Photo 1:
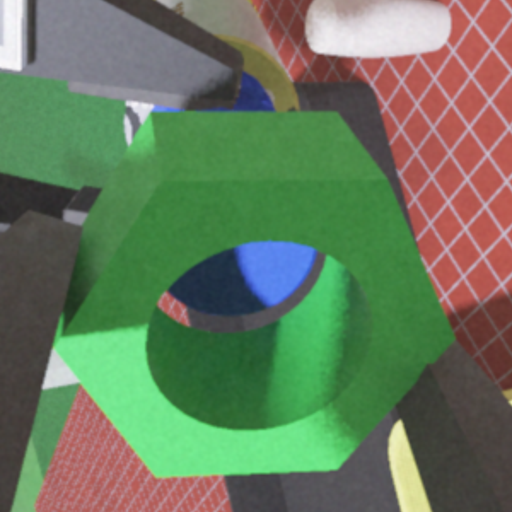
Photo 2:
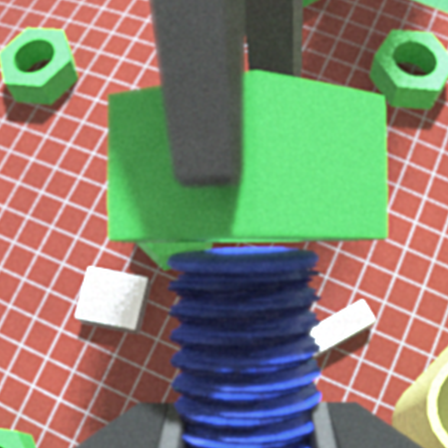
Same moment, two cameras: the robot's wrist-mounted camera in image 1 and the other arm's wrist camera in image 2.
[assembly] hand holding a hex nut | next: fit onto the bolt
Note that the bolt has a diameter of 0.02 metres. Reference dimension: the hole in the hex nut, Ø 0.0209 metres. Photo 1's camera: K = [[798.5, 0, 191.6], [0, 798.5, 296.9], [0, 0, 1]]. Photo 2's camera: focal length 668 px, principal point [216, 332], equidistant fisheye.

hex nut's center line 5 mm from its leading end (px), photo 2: [243, 201]
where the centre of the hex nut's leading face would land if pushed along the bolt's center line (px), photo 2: [244, 252]
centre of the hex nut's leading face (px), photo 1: [233, 253]
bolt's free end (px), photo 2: [242, 252]
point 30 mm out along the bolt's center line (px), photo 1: [262, 419]
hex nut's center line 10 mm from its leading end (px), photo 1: [247, 302]
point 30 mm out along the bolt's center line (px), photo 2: [235, 21]
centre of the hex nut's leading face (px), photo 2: [244, 240]
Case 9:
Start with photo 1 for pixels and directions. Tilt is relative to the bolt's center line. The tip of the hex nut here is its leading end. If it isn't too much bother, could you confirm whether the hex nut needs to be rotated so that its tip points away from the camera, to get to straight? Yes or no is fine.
Yes
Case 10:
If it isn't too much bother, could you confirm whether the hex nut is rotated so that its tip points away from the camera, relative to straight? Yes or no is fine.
No
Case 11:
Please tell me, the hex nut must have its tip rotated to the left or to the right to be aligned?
To the right.
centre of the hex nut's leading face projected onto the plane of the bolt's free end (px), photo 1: [232, 247]
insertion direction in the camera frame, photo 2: [0.03, 0.98, 0.19]
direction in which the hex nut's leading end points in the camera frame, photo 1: [-0.10, -0.53, 0.84]
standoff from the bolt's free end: 2 mm
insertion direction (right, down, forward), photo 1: [-0.03, -0.51, 0.86]
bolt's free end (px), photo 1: [232, 245]
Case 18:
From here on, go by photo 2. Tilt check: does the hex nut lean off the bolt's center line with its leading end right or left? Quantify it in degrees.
1° left
